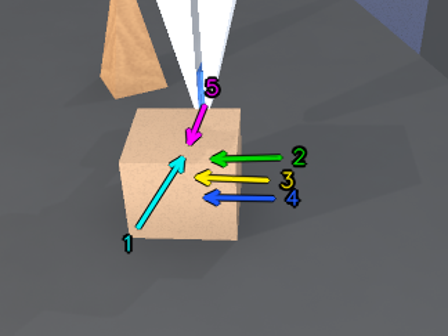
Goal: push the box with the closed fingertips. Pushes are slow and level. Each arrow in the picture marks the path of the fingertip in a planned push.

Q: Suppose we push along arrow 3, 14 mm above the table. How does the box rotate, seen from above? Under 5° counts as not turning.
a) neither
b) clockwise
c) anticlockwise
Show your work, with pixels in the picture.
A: The push goes from (267, 180) to (197, 177).
In the picture, it goes mostly left.
The center of mass is at (185, 172). Projected to the push's height, it's at (187, 190).
The push's line passes above the center of mass.
Pushing left, above the center of mass, turns it counterclockwise.
Answer: c
